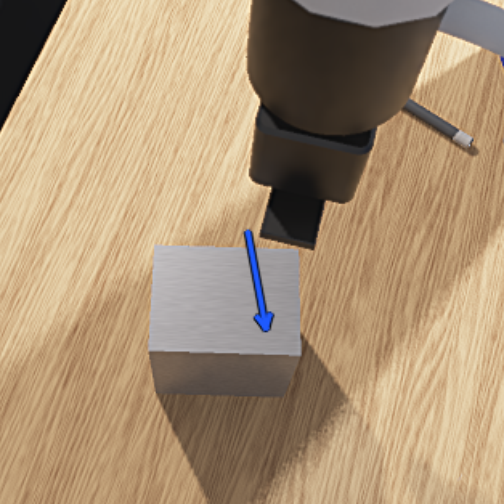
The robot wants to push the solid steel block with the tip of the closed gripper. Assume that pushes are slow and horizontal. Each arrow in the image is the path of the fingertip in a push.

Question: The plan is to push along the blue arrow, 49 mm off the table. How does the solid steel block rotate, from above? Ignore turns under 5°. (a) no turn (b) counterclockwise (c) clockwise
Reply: c
